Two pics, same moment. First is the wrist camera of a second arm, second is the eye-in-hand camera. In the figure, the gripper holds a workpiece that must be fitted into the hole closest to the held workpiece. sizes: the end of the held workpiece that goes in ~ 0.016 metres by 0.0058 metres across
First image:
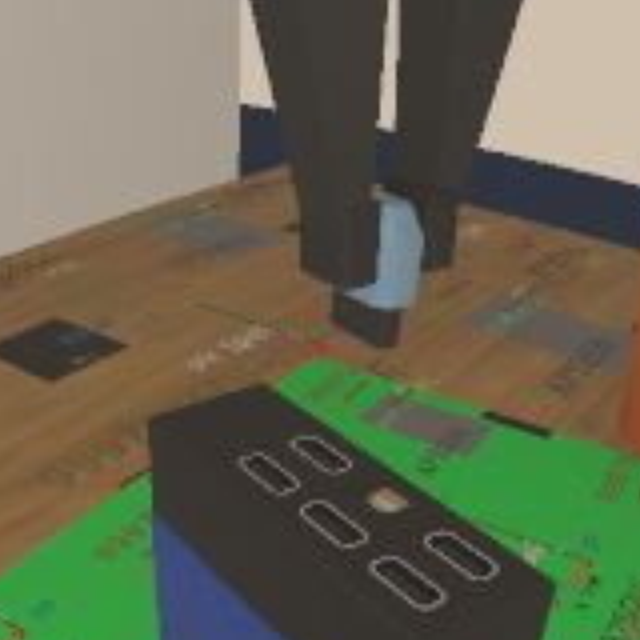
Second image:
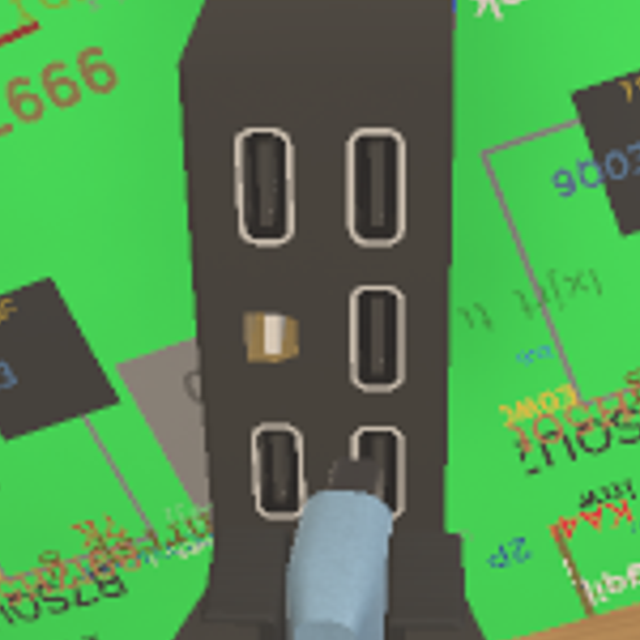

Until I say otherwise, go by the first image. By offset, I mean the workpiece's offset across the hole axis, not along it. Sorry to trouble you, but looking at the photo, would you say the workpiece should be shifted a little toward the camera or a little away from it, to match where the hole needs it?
away
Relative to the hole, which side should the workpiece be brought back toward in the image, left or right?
Left
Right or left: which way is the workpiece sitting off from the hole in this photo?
right
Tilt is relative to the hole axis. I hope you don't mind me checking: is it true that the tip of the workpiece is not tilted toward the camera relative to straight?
No
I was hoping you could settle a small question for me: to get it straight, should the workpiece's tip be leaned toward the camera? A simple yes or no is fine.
No
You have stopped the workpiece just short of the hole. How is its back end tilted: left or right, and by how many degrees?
Right, 4°
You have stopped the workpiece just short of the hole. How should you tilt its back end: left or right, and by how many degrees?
Left, 4°
